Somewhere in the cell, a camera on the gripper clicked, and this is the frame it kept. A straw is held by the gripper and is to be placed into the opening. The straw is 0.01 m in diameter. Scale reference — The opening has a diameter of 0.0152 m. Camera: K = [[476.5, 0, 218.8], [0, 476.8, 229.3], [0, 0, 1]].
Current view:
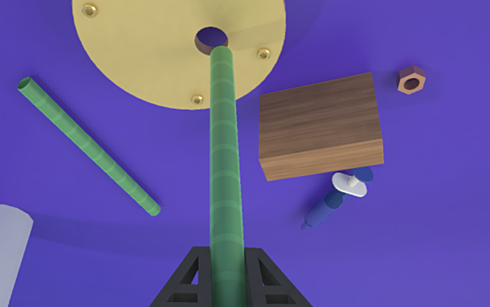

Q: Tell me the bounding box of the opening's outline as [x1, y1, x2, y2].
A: [194, 26, 228, 55]

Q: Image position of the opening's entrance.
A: (211, 41)

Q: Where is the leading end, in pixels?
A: (221, 56)

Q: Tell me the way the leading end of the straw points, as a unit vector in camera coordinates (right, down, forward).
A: [-0.01, -0.76, 0.65]

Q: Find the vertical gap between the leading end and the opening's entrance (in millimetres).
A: 9 mm

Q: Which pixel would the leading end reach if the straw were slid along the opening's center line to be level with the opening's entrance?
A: (222, 42)

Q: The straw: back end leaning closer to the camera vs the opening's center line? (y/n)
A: yes

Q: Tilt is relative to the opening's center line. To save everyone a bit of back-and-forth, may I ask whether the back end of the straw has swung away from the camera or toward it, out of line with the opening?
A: Toward

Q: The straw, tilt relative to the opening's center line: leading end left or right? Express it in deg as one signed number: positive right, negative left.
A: -3

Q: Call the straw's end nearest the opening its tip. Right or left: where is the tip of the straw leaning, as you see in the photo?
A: left
